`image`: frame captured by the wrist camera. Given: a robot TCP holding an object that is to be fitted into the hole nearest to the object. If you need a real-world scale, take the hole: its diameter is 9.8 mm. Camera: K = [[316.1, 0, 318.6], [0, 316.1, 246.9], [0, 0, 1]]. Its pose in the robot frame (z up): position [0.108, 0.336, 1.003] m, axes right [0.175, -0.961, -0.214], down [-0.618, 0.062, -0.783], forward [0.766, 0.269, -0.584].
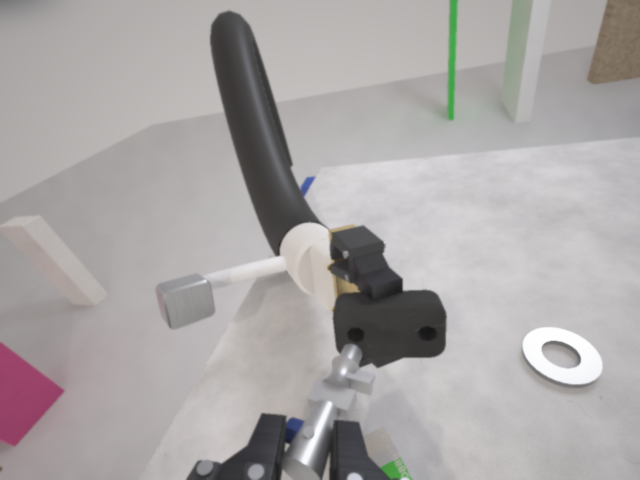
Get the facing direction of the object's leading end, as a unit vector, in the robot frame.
[0.96, -0.20, -0.19]
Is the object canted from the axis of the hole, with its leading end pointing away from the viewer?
No
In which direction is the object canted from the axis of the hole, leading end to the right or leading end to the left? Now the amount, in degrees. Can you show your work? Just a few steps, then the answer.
Leading end at x=352, y=351
50 mm back along its center line: x=308, y=452
If it were straight, that would be at x=348, y=450
The difference has a component of 41.0 px to the left
At about 2.89 px/mm, that's 41.0 / 2.89 = 14.2 mm
Its rear end leans asin(14.2 / 50) = 16° that way, so its leading end points to the right
Answer: Right, 16°
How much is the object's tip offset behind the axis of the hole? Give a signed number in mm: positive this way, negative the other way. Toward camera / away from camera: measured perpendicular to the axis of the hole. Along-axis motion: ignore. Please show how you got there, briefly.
Leading end at x=352, y=351, hole at x=355, y=335
Gap along the axis ≈ 21.9 mm
Pushed straight in, it lands at x=354, y=324
Its miss has a component of 10.7 px toward the viewer
Scale that way ≈ 1.52 px/mm
Offset = 10.7 / 1.52 = 7.0 mm
Answer: -7.0
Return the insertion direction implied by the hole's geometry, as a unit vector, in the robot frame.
[0.95, 0.11, -0.28]
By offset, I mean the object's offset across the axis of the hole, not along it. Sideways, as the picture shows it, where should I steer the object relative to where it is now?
Further right
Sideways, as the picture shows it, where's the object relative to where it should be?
Too far left
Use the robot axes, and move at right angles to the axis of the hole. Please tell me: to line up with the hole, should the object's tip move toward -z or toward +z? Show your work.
Move to the right ≈ 1.1 mm, along [0.06, -0.98, -0.17]
Move away from the viewer ≈ 7.0 mm, along [-0.30, 0.14, -0.94]
z: 1.1 × -0.17 + 7.0 × -0.94 = -6.8 mm
Answer: -z
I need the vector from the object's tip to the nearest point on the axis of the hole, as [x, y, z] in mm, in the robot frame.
[-2.0, -0.1, -6.8]
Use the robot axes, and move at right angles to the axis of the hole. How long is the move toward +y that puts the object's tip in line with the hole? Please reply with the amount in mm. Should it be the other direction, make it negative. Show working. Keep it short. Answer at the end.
Move to the right ≈ 1.1 mm, along [0.06, -0.98, -0.17]
Move away from the viewer ≈ 7.0 mm, along [-0.30, 0.14, -0.94]
y: 1.1 × -0.98 + 7.0 × 0.14 = -0.1 mm
Answer: -0.1
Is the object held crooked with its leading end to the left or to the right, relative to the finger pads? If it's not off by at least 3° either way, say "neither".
Right
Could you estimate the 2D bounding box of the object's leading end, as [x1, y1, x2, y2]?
[344, 343, 361, 358]
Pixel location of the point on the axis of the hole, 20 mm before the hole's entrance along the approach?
x=354, y=360
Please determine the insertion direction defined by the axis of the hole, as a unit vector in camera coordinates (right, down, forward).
[0.13, -0.36, 0.92]
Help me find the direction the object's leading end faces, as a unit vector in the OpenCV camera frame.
[0.40, -0.46, 0.79]
